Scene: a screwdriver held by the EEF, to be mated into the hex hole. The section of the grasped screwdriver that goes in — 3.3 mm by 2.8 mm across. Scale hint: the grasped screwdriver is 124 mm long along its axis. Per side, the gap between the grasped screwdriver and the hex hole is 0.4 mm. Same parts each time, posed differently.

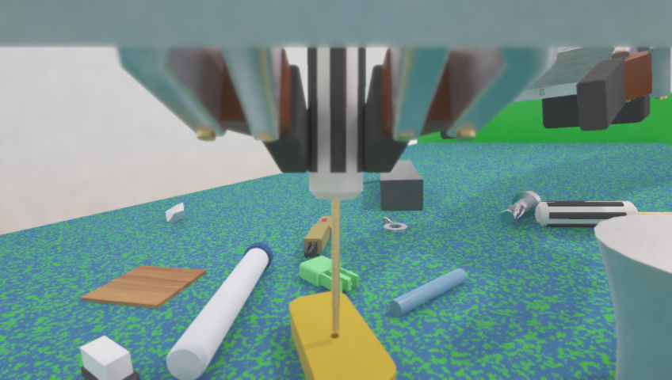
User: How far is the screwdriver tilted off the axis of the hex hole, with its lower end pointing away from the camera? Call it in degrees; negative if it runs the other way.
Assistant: -6.0
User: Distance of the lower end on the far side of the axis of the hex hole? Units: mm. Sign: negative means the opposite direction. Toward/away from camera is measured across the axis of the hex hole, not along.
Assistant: -2.9
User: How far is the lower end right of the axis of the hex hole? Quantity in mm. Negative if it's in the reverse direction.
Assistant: +0.7
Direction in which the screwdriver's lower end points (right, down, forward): [0.00, 1.00, 0.10]

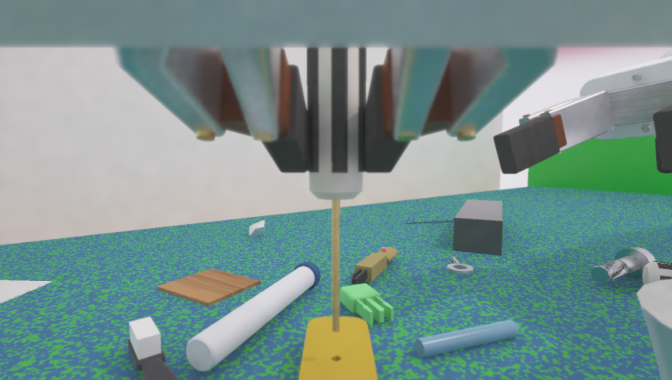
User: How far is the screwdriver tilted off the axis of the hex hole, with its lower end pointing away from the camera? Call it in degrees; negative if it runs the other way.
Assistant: 0.0
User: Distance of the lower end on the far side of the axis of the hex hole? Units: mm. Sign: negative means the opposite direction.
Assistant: 0.0
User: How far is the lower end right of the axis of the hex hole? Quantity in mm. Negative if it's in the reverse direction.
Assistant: 0.0
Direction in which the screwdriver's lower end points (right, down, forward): [0.00, 1.00, 0.10]

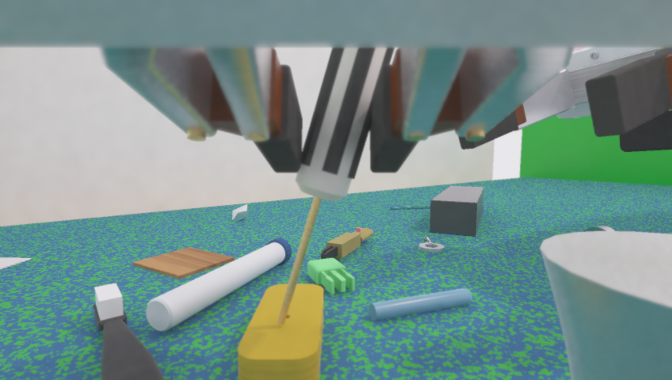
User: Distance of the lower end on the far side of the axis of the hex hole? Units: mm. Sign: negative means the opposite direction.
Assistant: -8.5
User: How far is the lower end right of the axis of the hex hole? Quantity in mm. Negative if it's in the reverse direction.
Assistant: -1.9
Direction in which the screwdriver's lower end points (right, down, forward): [-0.29, 0.95, 0.09]

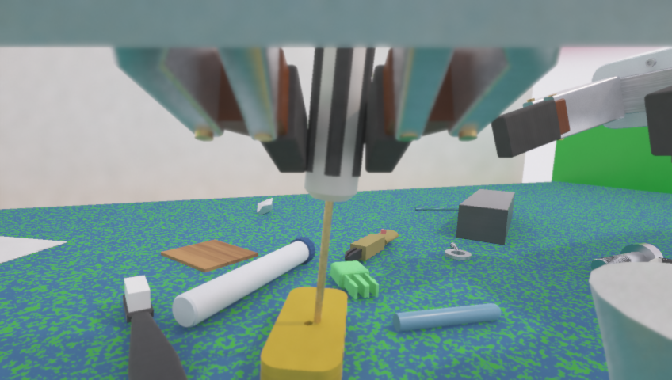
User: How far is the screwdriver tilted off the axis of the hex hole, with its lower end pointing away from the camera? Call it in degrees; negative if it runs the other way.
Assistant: +3.3
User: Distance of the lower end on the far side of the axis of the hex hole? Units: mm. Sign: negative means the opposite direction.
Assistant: -0.4
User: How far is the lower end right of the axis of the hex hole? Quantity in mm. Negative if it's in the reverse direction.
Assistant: +3.5
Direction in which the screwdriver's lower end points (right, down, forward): [-0.10, 0.98, 0.19]

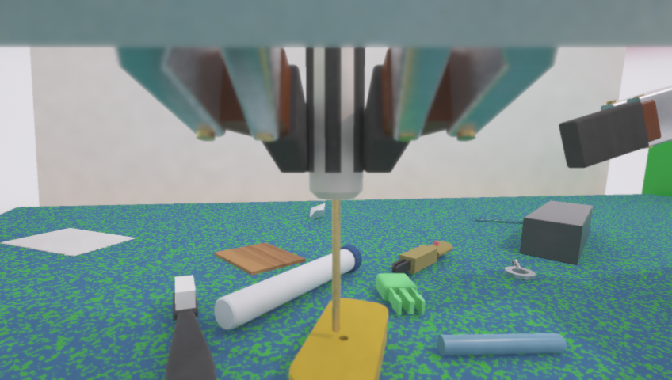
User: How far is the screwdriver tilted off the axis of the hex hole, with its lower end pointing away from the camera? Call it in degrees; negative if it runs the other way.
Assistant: -1.7
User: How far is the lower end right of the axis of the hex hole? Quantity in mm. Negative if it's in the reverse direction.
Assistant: -3.1
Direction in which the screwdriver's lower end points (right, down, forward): [0.00, 1.00, 0.10]

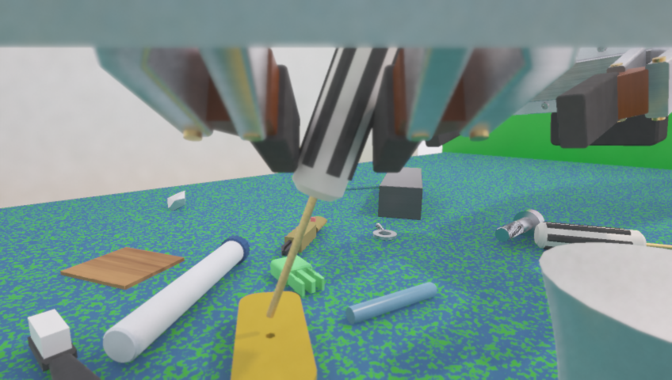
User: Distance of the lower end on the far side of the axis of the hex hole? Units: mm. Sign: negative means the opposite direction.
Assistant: +2.4
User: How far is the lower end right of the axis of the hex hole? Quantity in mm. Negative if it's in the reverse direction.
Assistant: -0.2
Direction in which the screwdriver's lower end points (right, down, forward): [-0.35, 0.93, 0.12]

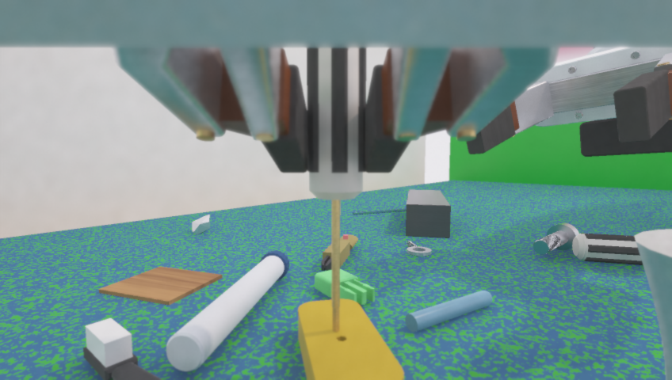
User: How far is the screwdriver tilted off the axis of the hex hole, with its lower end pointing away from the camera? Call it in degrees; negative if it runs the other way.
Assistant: 0.0
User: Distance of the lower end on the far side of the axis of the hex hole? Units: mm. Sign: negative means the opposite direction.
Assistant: +5.7
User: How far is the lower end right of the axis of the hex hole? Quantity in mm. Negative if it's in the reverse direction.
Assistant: -2.2
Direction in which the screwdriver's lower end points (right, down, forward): [0.00, 1.00, 0.10]

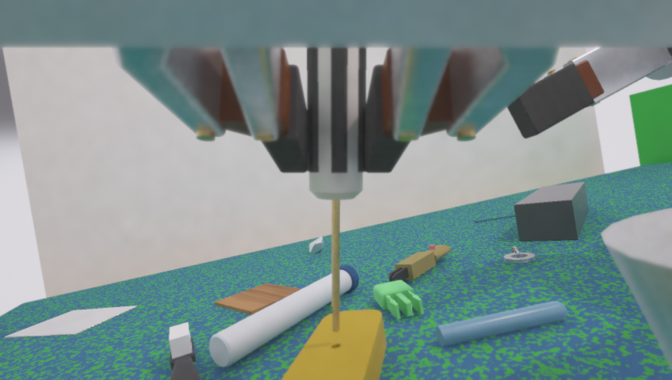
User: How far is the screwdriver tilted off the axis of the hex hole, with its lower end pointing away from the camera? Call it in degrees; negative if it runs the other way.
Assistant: +5.7
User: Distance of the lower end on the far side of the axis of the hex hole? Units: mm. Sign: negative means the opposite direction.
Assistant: +1.8
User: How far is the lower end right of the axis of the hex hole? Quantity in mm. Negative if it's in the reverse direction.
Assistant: +1.1
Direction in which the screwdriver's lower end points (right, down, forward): [0.00, 1.00, 0.10]
